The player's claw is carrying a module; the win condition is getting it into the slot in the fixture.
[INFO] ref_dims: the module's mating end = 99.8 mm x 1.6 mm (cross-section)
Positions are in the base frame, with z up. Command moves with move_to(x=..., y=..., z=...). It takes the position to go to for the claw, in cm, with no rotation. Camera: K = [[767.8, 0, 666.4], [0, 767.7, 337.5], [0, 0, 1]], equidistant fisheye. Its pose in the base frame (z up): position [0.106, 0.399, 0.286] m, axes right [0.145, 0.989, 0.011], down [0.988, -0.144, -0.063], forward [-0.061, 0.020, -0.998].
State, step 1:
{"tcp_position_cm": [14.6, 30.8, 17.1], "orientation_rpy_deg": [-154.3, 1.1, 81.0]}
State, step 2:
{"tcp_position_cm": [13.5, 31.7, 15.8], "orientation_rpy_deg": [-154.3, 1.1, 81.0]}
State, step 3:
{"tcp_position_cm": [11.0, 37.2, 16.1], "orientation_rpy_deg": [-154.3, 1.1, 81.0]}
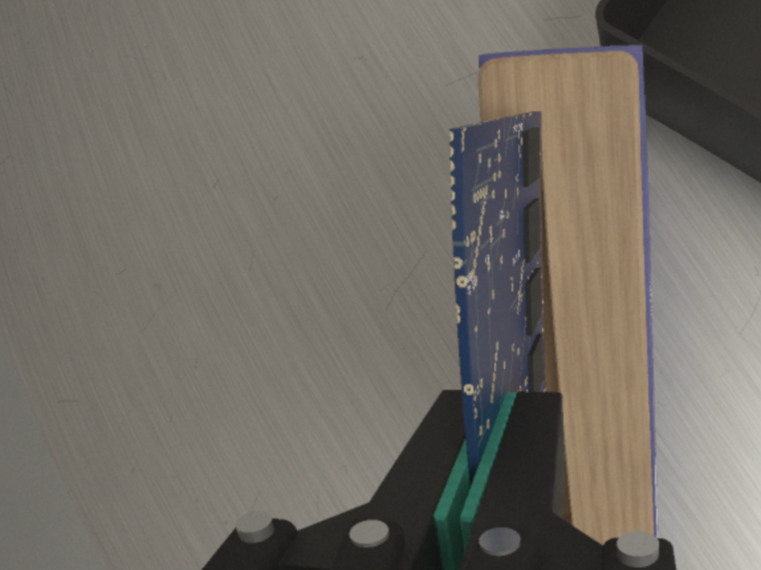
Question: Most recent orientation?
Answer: [-154.3, 1.1, 81.0]
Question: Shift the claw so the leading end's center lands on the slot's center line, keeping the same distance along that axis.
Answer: move_to(x=11.8, y=37.0, z=15.7)
